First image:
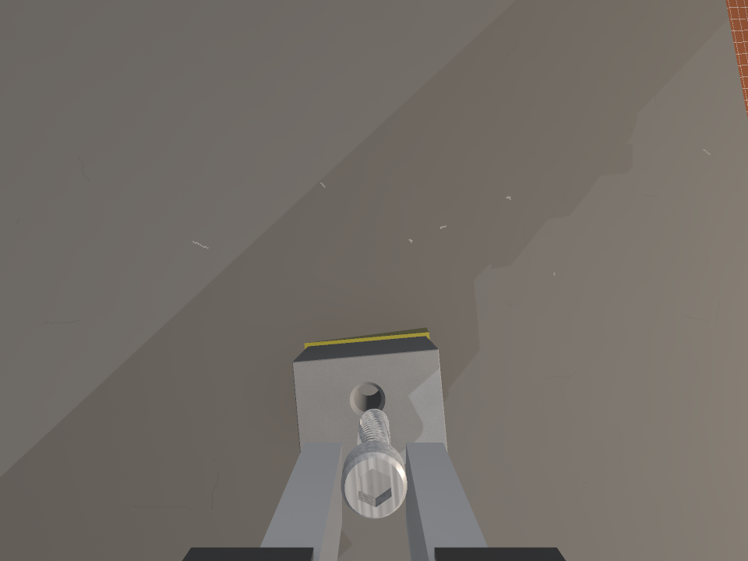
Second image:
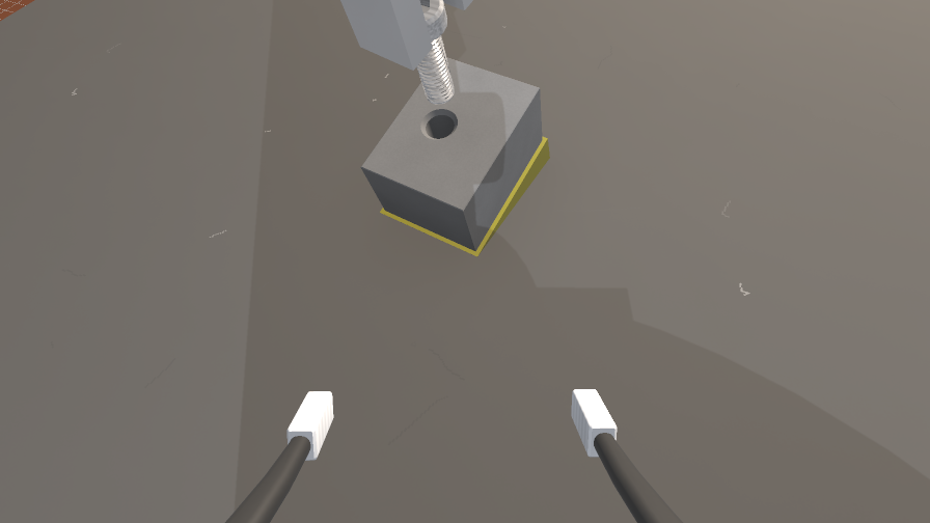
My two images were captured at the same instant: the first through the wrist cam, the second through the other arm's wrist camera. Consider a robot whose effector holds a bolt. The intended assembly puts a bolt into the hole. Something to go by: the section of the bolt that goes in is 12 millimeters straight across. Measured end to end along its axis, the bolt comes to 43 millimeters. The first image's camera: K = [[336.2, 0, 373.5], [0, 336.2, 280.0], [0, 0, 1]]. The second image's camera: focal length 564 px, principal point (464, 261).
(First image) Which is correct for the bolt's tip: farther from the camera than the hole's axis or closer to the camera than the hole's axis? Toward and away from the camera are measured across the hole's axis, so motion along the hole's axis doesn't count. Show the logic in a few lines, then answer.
The first image: tip at (374, 422), hole at (367, 399)
The second image: tip at (440, 93), hole at (439, 124)
Let g be the gap along the axis, d the offset away from the first image's camera, and s the offset to the right in the first image
s ≈ 3.0 mm
In the first image it looks 8.5 mm out along the axis: 0.33 g + 0.94 d - 0.03 s = 8.5
In the second image it looks 11.2 mm out along the axis: 0.64 g - 0.6 d + 0.48 s = 11.2
Solving: g = 17.9 mm, d = 2.8 mm
So: Farther

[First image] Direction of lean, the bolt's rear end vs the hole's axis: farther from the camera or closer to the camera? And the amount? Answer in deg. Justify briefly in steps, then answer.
If it were straight, the bolt would be seen about 23° from end-on
It's seen about 23° from end-on
Its rear end leans 23 - 23 = 0°
So: 0 degrees
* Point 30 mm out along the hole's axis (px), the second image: (423, 74)
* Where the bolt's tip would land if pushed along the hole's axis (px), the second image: (448, 121)
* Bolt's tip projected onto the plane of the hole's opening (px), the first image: (374, 406)
